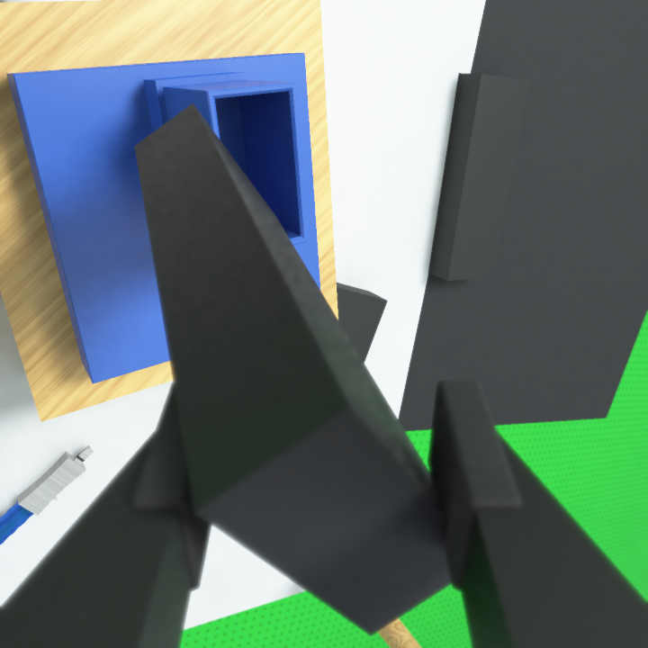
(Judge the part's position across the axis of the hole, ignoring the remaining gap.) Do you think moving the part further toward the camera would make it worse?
Yes
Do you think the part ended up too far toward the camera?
Yes
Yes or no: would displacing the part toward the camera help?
No
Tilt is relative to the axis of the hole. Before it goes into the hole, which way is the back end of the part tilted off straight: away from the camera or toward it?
The back end is tilted 7.8° toward the camera.
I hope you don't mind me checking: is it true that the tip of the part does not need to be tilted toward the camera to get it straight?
No
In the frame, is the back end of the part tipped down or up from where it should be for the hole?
down
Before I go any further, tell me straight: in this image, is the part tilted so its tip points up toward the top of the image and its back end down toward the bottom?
Yes
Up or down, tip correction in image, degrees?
Down 14.7°
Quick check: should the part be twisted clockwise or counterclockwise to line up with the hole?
clockwise
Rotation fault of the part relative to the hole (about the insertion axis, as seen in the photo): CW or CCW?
CCW
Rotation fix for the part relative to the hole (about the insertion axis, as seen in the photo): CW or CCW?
CW
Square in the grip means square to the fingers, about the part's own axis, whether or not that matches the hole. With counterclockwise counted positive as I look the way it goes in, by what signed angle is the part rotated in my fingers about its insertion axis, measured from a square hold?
30.7°
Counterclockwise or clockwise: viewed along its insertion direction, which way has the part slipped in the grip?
It has slipped counterclockwise in the grip.
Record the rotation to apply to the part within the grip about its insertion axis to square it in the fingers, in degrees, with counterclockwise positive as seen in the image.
-30.7°
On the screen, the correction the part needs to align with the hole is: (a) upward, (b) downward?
(a) upward
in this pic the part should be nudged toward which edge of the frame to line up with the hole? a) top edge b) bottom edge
a
